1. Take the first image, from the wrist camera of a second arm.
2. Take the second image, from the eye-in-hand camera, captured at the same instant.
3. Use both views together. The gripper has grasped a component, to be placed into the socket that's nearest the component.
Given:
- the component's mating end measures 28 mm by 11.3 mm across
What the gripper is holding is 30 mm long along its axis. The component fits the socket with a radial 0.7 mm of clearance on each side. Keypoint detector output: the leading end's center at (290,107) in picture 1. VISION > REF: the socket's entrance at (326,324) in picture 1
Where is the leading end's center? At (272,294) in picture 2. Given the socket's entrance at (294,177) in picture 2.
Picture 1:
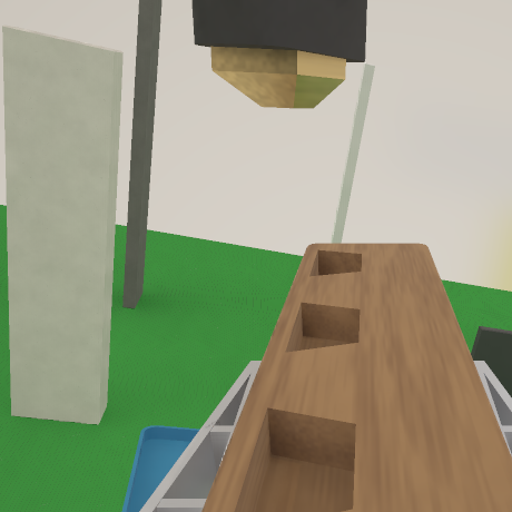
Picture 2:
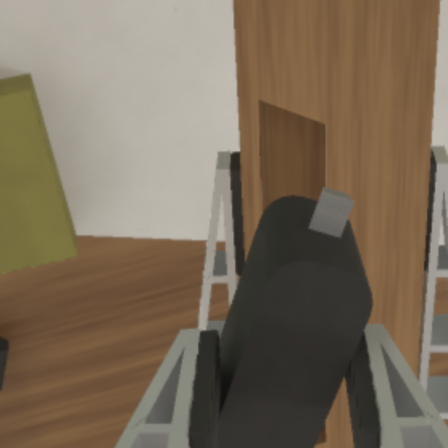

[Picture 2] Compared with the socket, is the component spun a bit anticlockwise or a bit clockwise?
clockwise

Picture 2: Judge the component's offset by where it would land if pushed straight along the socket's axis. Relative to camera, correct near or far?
Near

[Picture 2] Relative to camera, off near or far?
Far

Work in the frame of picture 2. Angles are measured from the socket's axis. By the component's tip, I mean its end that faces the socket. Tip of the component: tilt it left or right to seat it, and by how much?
Right by 2°

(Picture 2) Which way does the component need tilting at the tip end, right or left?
Right
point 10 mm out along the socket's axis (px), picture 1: (325,274)
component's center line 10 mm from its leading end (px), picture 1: (290,37)
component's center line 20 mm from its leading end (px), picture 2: (278,357)
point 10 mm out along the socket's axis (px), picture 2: (295,196)
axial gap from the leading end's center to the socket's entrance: 39 mm
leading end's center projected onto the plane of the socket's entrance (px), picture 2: (271,205)
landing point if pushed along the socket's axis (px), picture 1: (301,333)
